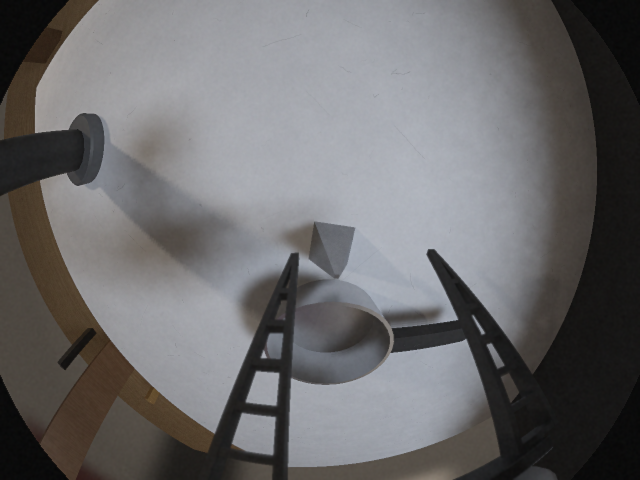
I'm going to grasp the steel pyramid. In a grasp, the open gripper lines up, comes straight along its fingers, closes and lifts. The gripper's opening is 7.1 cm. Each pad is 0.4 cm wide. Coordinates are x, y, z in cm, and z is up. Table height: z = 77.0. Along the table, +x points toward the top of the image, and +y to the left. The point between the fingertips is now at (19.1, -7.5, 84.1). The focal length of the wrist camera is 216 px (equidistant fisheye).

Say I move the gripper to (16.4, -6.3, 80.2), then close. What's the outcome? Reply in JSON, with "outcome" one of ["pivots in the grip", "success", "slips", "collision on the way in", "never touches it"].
{"outcome": "success"}

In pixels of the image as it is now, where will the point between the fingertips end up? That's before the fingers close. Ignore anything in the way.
(335, 265)

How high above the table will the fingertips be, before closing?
3.2 cm
